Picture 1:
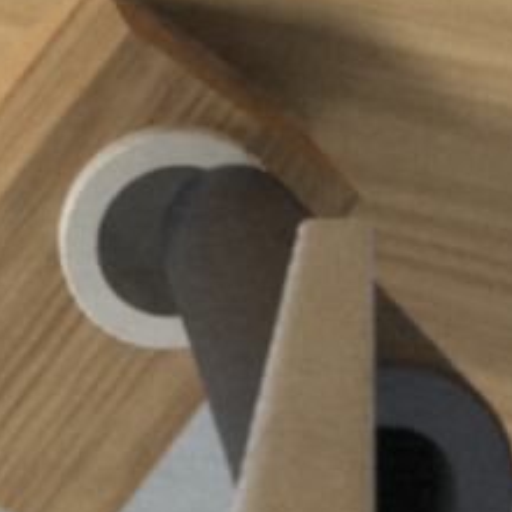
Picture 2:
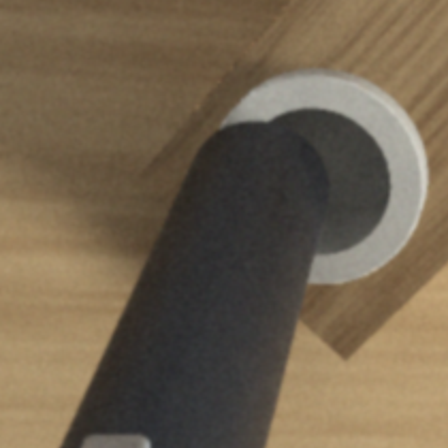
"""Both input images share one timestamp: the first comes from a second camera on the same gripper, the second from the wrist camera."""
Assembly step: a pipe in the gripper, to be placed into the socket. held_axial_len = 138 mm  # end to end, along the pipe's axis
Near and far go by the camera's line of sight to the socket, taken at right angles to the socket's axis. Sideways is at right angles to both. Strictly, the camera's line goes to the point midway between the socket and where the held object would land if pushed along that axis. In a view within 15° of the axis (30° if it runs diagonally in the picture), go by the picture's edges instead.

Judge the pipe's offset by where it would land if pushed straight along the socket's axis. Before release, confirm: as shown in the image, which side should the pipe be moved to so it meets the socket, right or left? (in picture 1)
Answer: Left
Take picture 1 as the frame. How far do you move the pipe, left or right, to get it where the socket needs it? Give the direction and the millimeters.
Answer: 9.5 mm left
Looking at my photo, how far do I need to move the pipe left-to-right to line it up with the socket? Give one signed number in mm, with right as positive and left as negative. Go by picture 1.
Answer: -9.5 mm
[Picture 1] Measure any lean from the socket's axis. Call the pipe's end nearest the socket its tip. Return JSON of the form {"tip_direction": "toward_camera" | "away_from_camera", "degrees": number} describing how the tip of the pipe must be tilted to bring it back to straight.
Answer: {"tip_direction": "toward_camera", "degrees": 9}
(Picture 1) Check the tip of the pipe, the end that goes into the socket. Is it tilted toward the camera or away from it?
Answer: Away from it
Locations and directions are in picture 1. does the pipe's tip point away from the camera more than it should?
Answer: yes
